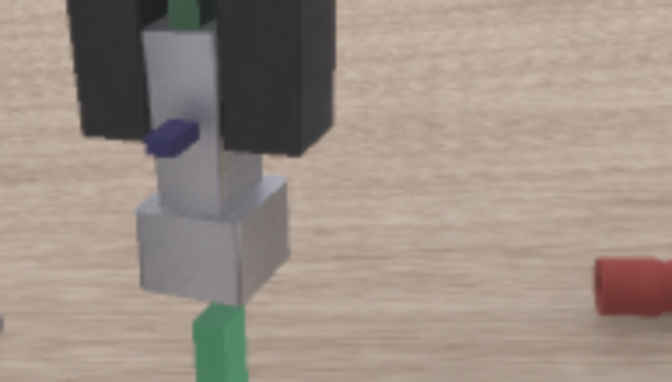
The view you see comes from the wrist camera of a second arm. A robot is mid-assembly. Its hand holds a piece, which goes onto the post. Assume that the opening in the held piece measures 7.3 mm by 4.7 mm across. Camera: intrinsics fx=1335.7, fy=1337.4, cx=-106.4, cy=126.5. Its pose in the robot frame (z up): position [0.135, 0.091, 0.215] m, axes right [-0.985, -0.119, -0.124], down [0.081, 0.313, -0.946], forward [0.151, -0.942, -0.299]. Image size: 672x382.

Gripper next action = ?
It's lined up and straight, so guide it straight on.
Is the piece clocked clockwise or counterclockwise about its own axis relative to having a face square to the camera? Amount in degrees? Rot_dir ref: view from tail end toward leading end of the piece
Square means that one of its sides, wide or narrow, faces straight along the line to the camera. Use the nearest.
clockwise, 24°
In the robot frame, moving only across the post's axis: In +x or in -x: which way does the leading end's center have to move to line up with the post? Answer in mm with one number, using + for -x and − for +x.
0.0
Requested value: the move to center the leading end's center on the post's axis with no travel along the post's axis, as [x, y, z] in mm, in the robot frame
[0.0, 0.0, 0.0]
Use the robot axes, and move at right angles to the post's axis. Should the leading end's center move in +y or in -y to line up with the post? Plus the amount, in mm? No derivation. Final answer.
0.0 mm
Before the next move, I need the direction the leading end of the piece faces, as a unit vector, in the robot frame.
[0.00, 0.00, -1.00]
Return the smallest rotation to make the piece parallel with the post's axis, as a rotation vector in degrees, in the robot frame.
[0, 0, 0]
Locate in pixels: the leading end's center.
[216, 273]
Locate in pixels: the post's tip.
[218, 313]
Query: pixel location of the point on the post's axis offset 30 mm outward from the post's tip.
[205, 88]
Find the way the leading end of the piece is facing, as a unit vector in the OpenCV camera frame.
[0.12, 0.95, 0.30]
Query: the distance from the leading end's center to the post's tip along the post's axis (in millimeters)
5.6 mm
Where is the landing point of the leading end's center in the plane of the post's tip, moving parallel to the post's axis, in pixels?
[218, 313]
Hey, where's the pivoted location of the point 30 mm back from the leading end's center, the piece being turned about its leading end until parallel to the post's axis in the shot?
[203, 44]
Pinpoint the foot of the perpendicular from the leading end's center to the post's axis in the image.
[216, 273]
